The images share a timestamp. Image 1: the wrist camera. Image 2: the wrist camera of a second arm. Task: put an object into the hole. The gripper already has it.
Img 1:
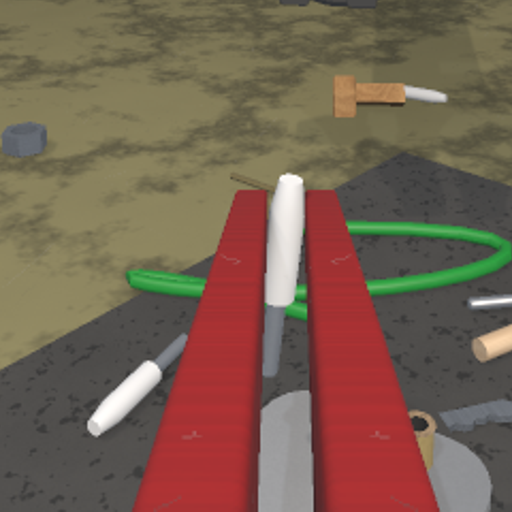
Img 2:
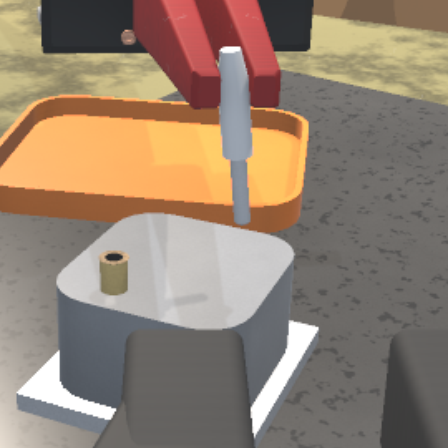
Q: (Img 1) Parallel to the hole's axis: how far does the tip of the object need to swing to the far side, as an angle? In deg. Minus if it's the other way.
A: 1
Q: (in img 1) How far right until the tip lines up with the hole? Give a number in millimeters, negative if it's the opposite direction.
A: 31.3
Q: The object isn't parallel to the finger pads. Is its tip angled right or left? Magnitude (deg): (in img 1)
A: Left, 6 deg
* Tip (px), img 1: (267, 372)
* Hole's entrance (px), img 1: (417, 424)
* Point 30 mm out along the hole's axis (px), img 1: (423, 295)
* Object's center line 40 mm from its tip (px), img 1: (289, 197)
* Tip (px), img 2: (242, 222)
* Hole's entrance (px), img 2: (113, 257)
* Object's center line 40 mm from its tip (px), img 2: (231, 65)
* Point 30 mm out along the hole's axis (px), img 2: (113, 143)
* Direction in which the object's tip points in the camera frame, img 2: [0.09, 0.90, 0.42]
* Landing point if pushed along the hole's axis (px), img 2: (240, 259)
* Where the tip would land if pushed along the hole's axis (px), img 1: (268, 413)
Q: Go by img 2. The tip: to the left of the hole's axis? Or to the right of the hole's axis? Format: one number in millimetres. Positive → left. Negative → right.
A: -31.3
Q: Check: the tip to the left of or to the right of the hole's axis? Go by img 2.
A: Right
